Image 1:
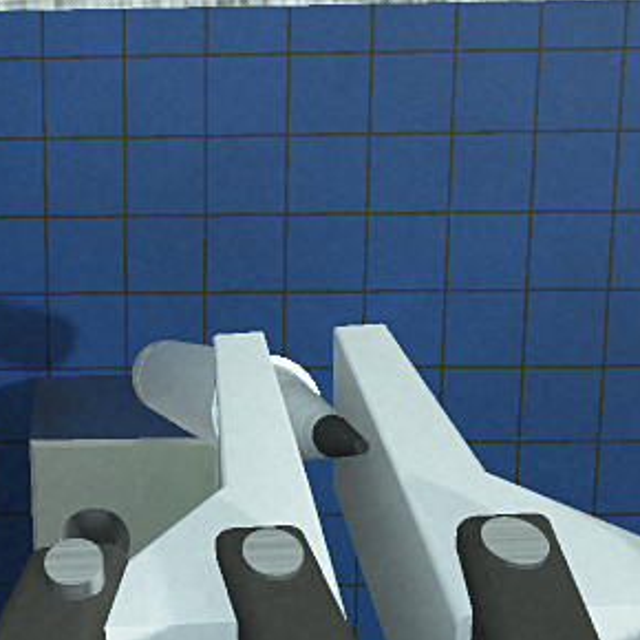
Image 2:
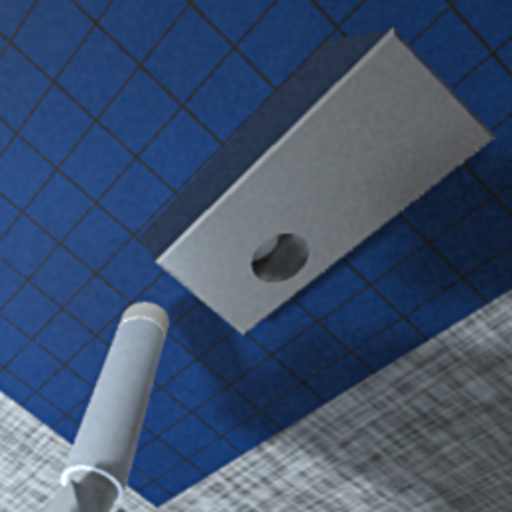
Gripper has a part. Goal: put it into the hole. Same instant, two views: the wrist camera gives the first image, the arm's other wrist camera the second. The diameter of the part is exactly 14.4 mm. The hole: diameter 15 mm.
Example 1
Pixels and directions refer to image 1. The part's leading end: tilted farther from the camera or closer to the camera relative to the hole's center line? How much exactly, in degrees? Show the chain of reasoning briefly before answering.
Leading end at (166, 376)
50 mm back along its center line: (225, 397)
If it were straight, that would be at (197, 506)
The difference has a component of 97.2 px closer to the camera
At about 6.24 px/mm, that's 97.2 / 6.24 = 15.6 mm
Its tail end leans asin(15.6 / 50) = 18° that way, so its leading end points farther from the camera
Answer: 18° farther

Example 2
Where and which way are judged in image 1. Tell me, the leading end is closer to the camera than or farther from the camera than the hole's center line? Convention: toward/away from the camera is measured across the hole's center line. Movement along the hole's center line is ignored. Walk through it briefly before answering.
Image 1: leading end at (166, 376), hole at (95, 540)
Image 2: leading end at (145, 319), hole at (279, 258)
Let g be the gap along the axis, d the offset away from image 1's camera, and s the offset to the right in image 1
s ≈ 18.6 mm
In image 1 it looks -30.6 mm out along the axis: 0.52 g + 0.85 d - 0.07 s = -30.6
In image 2 it looks 36.1 mm across the axis (down is positive): -1.0 d + 0.02 s = 36.1
Solving: g = 2.1 mm, d = -35.7 mm
Answer: Closer

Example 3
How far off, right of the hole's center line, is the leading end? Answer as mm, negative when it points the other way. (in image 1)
18.6
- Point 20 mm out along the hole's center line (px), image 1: (97, 600)
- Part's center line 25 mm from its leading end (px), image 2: (130, 365)
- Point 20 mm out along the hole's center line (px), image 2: (308, 280)
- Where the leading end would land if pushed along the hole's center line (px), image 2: (144, 317)
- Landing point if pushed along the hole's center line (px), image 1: (165, 371)
